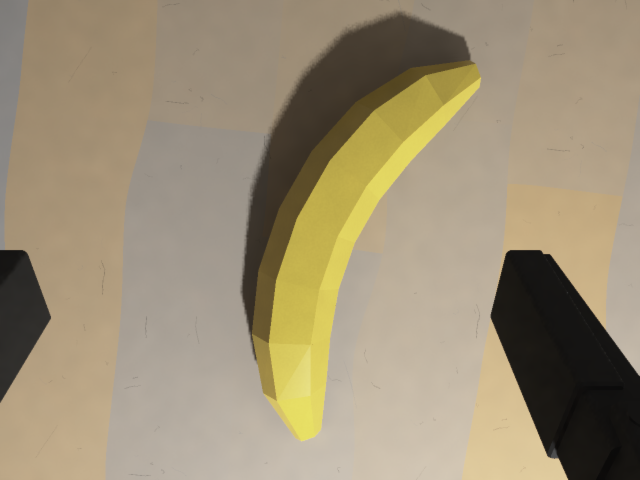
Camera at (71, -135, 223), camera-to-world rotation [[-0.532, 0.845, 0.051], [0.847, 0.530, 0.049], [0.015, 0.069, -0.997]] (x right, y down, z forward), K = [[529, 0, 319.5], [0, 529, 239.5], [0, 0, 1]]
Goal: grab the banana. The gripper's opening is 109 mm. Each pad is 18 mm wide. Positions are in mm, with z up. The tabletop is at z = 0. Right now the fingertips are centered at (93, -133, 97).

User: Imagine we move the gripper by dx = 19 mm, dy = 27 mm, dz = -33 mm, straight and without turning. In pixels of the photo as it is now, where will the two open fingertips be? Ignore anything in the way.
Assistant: (141, 366) and (498, 365)

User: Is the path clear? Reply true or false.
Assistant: true

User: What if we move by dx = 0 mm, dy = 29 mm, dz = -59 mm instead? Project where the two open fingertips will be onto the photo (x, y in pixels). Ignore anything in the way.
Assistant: (199, 303) and (507, 303)

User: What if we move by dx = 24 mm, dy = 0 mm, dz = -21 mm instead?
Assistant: (36, 346) and (424, 345)
